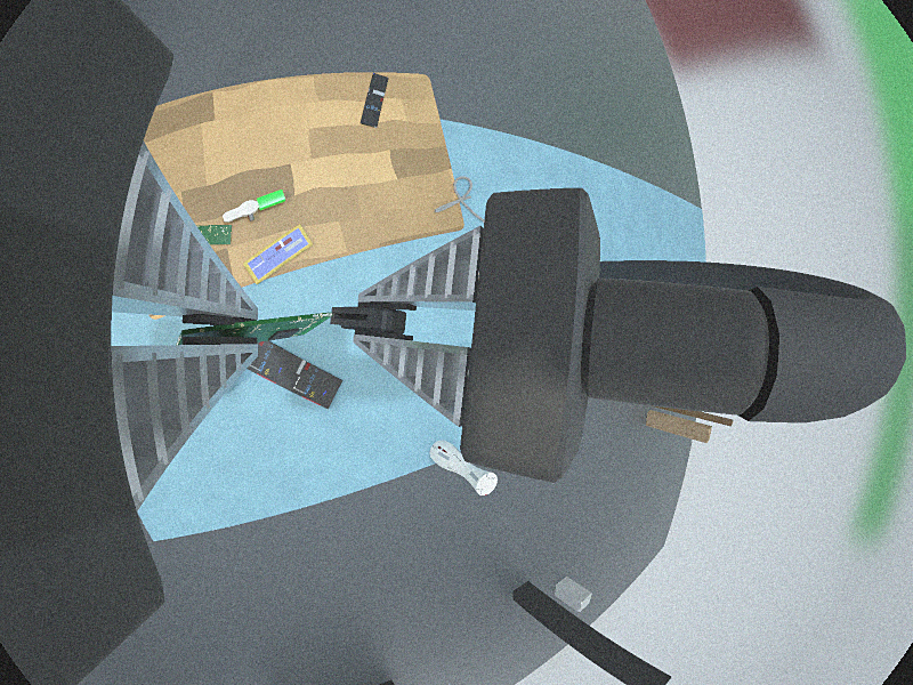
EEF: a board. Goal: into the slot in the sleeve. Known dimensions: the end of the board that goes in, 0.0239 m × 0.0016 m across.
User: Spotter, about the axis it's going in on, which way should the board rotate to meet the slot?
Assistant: Clockwise
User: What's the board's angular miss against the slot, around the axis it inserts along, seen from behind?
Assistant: 23 degrees counterclockwise
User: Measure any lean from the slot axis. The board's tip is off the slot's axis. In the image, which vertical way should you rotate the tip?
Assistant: Down
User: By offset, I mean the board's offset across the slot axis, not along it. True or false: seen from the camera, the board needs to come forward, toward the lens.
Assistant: False
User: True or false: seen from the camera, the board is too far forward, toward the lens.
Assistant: True
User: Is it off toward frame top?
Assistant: No
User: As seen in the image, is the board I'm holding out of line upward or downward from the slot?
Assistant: downward
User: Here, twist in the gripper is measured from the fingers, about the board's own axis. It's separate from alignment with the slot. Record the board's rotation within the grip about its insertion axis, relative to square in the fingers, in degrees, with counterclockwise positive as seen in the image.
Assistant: +17°
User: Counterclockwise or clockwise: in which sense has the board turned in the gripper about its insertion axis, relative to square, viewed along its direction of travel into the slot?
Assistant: Counterclockwise
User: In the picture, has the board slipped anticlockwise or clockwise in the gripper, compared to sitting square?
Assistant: anticlockwise
